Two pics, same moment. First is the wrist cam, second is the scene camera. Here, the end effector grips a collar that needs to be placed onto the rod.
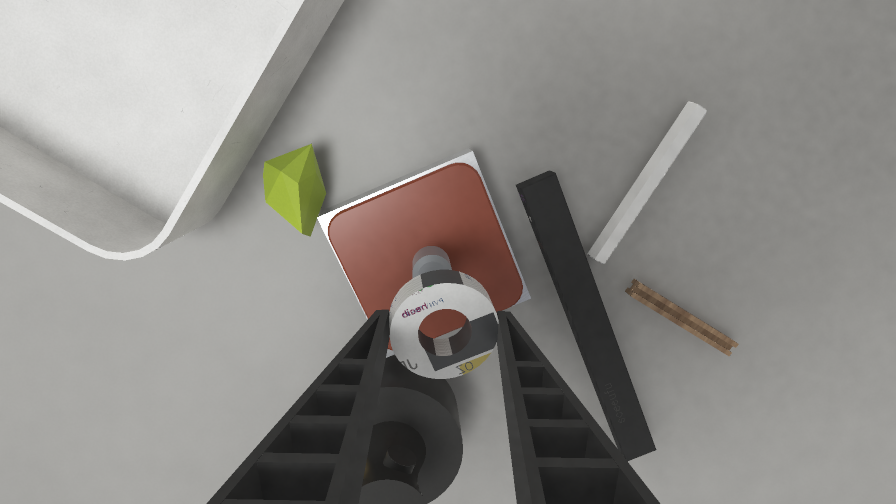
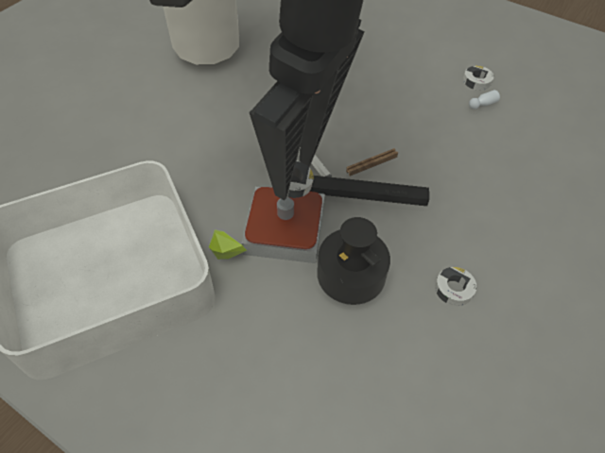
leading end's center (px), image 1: x=441, y=316
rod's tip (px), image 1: x=432, y=275
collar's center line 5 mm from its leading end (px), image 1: x=443, y=324
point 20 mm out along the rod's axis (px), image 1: x=434, y=294
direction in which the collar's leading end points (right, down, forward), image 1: [-0.12, -0.37, 0.92]
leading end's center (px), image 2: x=291, y=182
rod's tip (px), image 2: x=285, y=202
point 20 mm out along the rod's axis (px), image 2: x=285, y=186
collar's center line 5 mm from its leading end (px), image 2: x=292, y=178
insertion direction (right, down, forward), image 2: [-0.02, 0.60, 0.80]
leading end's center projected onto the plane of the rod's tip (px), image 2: x=291, y=203
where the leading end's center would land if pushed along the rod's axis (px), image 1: x=437, y=289
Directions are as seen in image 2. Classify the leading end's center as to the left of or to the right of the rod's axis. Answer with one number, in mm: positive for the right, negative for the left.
5.3
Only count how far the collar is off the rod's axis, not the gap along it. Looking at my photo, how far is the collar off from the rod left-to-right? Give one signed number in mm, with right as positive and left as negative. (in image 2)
+5.3 mm
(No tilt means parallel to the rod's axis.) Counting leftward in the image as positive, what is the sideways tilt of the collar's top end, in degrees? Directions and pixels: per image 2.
-8°
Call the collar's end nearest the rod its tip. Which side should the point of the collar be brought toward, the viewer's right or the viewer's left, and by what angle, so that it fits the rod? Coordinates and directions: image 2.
The viewer's right, 8°
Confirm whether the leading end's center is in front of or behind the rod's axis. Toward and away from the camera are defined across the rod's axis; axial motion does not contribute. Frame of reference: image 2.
in front
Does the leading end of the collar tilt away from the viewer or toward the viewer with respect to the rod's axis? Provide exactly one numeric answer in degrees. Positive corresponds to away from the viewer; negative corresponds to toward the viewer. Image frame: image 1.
-8
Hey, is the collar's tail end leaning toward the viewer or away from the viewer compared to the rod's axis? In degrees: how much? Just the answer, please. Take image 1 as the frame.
8° away
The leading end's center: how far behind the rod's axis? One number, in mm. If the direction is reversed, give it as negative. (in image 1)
5.3
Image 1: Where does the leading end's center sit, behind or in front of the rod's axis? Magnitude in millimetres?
5.3 mm behind
